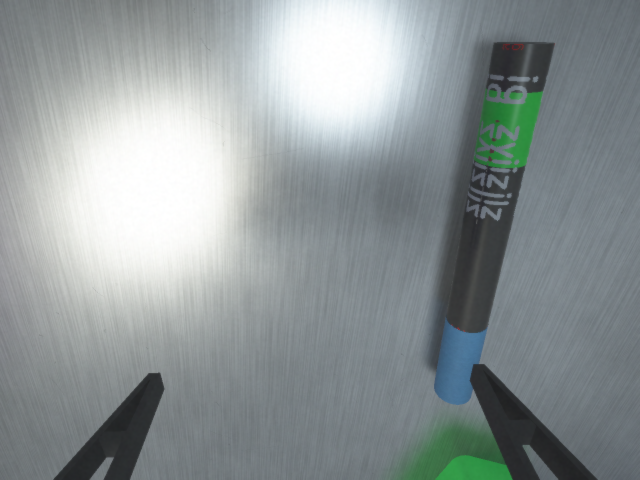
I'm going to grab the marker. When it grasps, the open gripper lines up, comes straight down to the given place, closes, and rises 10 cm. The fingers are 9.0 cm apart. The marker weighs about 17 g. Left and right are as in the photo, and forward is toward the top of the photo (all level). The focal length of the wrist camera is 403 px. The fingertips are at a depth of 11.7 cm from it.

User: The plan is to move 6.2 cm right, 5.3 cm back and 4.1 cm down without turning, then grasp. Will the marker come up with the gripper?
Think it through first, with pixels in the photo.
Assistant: Open fingertips: (354, 391) and (555, 385)
Their height above the table: 0.8 cm
Way in: clear.
The fingers overlap it by 0.8 cm from their tips.
Width at the pads: 1.5 cm
Once gripped, the pads press on it about 5° from head-on.
Weight: about 17 g
Center of mass: (479, 255), 6.8 cm horizontally from the middle of where it's gripped
The pads can hold that.
Answer: Yes.

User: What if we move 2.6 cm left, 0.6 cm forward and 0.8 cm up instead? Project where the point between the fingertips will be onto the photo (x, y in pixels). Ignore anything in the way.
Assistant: (218, 384)

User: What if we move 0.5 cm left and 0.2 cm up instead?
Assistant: (301, 382)
